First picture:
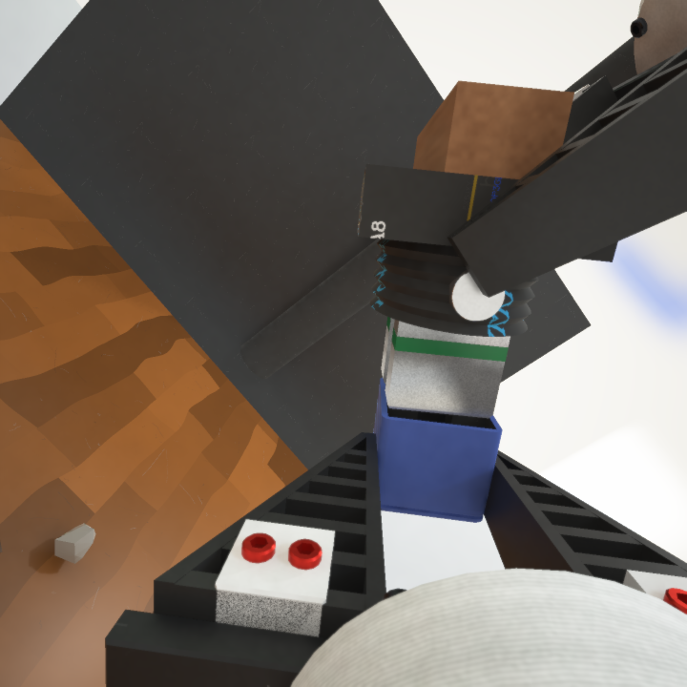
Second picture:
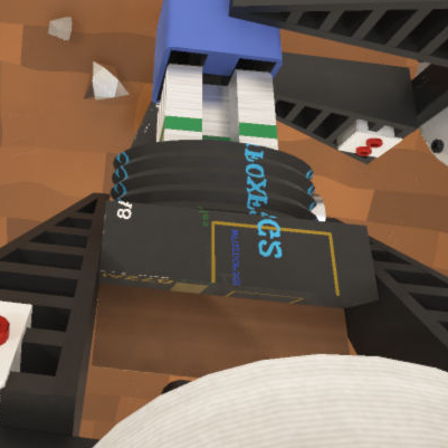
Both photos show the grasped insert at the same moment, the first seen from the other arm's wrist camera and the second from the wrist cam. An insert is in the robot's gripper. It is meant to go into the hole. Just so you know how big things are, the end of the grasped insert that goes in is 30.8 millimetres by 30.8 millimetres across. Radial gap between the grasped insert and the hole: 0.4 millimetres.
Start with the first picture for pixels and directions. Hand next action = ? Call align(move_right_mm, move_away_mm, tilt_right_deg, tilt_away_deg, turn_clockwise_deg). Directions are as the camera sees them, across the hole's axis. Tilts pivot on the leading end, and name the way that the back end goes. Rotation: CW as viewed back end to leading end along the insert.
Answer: align(1.7, 0.2, 0, 0, 3)
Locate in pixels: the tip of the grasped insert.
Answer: (430, 393)
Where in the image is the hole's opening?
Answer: (434, 401)
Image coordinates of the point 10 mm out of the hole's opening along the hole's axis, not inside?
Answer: (439, 372)
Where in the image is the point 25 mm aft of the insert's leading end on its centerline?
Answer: (442, 319)
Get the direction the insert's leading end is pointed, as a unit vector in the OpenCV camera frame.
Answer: [-0.10, 0.95, 0.28]
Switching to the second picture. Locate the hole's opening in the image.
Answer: (211, 83)
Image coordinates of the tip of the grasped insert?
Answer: (209, 92)
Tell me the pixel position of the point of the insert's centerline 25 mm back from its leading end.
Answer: (210, 164)
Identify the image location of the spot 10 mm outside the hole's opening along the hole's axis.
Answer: (211, 110)
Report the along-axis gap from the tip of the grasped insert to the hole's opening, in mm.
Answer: 2.5
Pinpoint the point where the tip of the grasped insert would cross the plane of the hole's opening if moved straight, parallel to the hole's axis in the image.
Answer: (209, 85)
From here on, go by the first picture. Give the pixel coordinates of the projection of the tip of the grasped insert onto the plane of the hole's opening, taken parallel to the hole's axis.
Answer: (429, 400)
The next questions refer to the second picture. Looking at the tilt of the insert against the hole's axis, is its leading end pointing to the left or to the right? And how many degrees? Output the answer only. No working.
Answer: 0 deg
